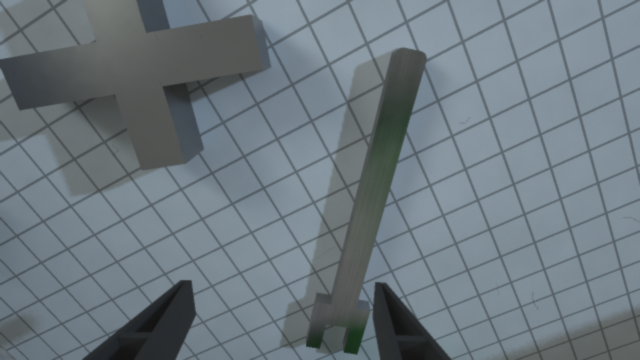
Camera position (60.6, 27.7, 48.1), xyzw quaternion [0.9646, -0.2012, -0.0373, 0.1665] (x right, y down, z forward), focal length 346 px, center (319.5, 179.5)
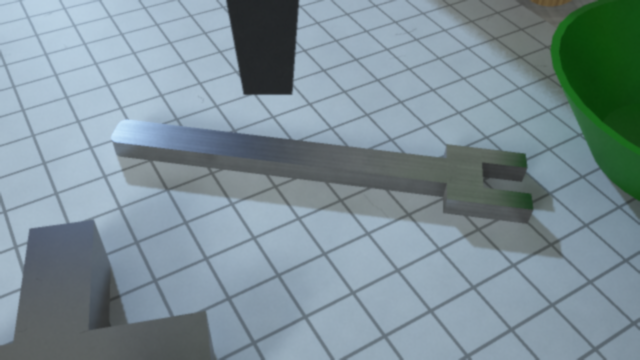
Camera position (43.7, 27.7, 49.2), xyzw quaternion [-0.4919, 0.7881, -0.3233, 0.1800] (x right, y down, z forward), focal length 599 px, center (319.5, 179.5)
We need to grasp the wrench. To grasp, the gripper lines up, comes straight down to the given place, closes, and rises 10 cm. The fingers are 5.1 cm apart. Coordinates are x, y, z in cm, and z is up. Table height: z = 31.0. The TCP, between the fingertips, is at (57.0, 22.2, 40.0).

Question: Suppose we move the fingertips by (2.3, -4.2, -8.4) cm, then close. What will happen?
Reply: It's held firmly, and lifts cleanly.

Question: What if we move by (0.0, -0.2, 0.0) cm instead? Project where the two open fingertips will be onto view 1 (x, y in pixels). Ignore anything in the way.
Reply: (196, 302) and (375, 304)

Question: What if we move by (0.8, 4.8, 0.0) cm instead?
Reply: (119, 135) and (333, 137)

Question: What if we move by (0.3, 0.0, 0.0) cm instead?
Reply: (202, 294) and (383, 296)

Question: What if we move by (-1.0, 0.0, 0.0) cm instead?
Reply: (163, 309) and (340, 311)

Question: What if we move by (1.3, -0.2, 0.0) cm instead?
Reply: (237, 287) and (419, 289)

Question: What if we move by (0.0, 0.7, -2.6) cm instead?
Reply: (210, 233) and (356, 235)

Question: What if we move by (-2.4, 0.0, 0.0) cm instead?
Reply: (123, 324) and (297, 326)

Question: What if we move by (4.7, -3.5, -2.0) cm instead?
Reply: (380, 291) and (526, 293)
